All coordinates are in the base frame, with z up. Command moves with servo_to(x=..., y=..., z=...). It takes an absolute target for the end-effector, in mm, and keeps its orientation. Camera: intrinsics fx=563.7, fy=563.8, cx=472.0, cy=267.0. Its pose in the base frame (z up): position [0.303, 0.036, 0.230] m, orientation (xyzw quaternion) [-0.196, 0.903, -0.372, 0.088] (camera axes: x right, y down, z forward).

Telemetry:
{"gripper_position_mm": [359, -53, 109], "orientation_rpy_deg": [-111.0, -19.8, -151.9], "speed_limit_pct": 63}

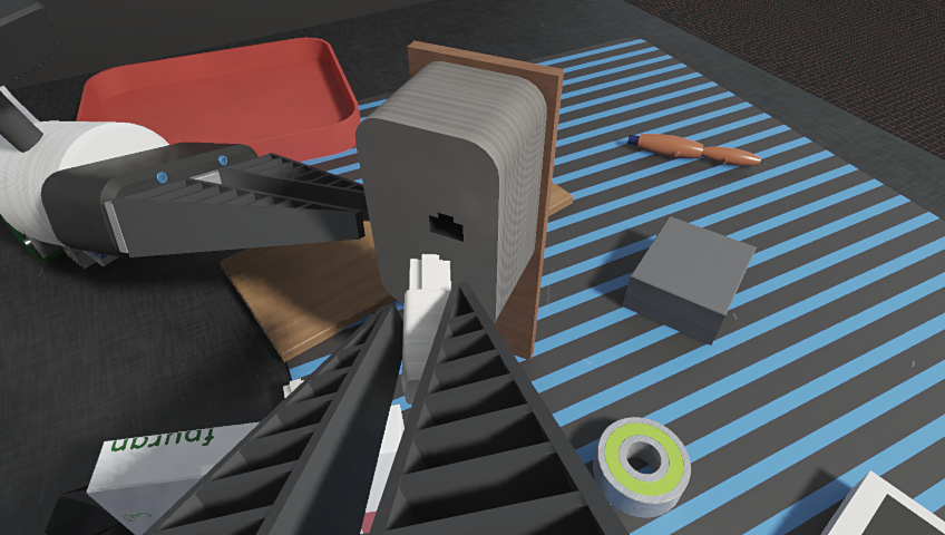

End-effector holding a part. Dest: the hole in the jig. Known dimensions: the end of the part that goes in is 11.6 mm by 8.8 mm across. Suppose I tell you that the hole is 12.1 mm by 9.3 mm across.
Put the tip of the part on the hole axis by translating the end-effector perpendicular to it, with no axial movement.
servo_to(x=362, y=-53, z=110)
